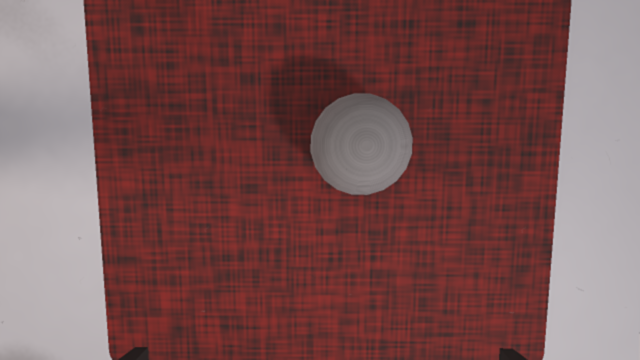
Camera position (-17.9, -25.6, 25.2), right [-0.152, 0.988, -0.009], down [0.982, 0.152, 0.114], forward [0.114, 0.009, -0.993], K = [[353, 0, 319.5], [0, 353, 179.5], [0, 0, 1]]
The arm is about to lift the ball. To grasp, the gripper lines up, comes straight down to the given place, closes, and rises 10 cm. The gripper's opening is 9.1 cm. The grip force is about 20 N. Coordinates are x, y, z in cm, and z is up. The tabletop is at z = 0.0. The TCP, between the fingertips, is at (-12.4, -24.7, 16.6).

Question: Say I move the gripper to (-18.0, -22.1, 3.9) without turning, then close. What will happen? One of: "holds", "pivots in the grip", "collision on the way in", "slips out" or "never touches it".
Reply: holds
